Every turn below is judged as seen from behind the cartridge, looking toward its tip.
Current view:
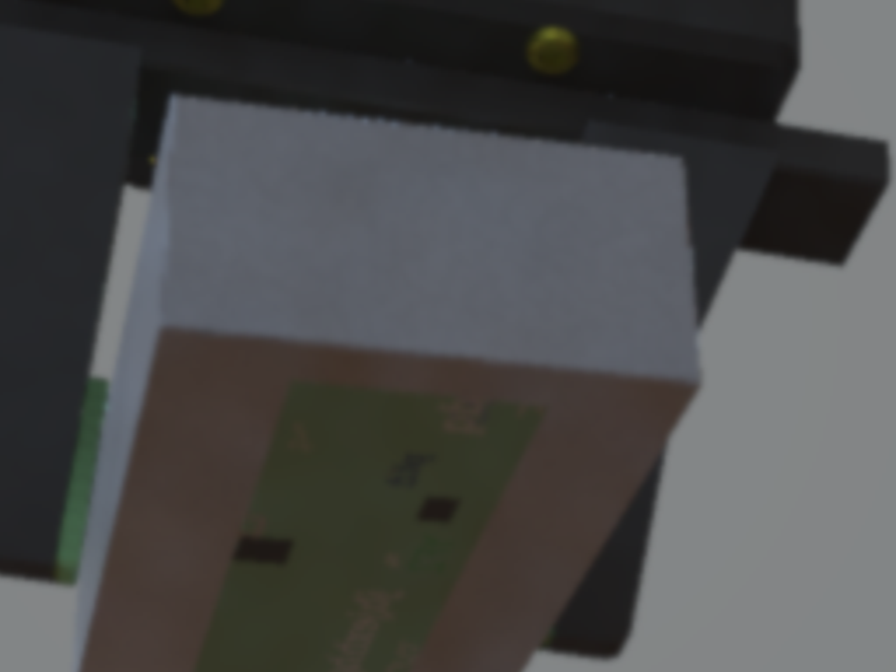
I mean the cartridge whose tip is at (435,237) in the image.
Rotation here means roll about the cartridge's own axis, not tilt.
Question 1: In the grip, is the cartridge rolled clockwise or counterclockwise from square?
clockwise
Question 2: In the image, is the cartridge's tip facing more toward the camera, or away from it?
toward
